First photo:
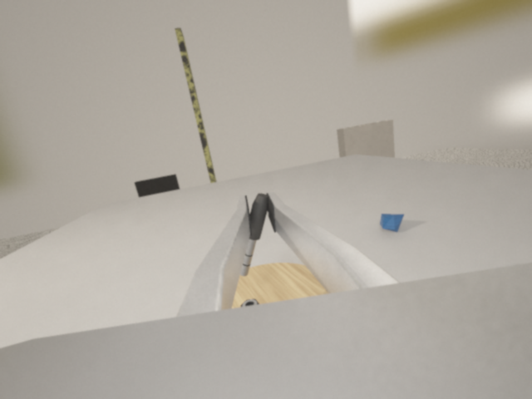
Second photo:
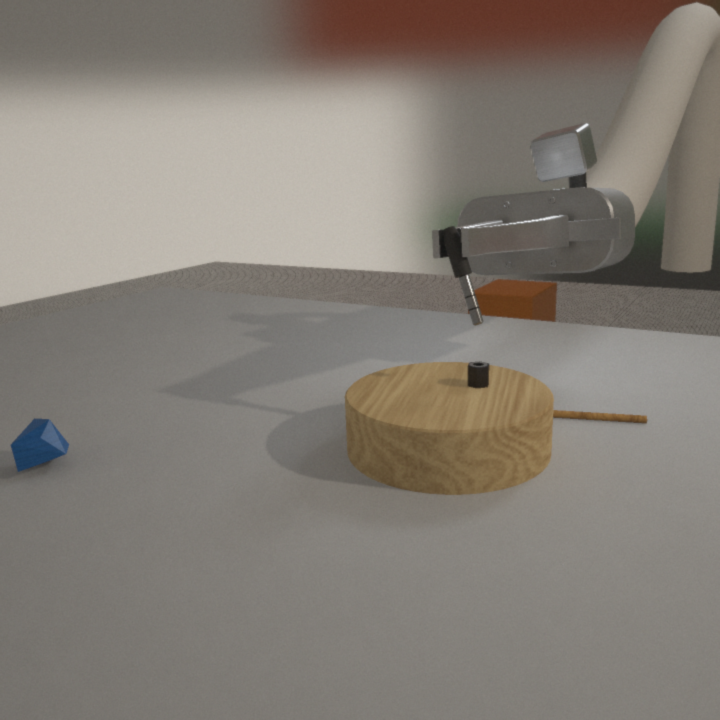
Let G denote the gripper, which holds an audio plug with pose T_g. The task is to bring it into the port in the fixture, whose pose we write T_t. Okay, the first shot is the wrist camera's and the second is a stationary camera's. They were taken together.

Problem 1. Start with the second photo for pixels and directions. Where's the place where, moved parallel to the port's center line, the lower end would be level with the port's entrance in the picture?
(478, 364)
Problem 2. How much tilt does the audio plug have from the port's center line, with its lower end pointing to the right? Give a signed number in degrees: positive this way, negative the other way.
17
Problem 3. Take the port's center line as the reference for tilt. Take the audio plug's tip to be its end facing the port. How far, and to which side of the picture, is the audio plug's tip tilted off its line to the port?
17° to the right
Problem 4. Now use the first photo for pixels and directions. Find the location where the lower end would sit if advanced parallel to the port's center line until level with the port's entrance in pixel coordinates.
(249, 304)
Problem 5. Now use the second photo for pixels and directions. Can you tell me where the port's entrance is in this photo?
(478, 364)
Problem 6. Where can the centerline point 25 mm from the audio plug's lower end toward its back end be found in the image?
(466, 283)
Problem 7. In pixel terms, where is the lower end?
(478, 324)
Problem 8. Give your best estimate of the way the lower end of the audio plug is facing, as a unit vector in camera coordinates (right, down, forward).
[0.28, 0.96, -0.06]
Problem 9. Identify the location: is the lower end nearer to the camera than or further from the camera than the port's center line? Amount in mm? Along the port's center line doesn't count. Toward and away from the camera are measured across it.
0 mm
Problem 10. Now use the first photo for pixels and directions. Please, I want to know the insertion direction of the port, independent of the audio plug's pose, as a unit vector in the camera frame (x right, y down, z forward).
[0.17, 0.95, 0.24]
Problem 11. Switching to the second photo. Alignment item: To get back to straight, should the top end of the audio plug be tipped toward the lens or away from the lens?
The top end should be tipped 17° toward the lens.
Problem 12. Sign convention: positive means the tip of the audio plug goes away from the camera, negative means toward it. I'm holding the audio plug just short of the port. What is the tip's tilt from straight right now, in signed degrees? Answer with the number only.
-17
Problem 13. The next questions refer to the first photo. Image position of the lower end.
(243, 274)
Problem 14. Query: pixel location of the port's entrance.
(249, 304)
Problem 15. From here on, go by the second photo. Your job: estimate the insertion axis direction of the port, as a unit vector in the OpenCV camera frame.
[0.04, 0.96, 0.28]
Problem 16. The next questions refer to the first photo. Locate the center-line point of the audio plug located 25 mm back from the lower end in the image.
(251, 242)
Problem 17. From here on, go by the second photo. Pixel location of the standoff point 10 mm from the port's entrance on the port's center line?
(478, 347)
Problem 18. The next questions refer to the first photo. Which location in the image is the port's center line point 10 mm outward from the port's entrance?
(247, 292)
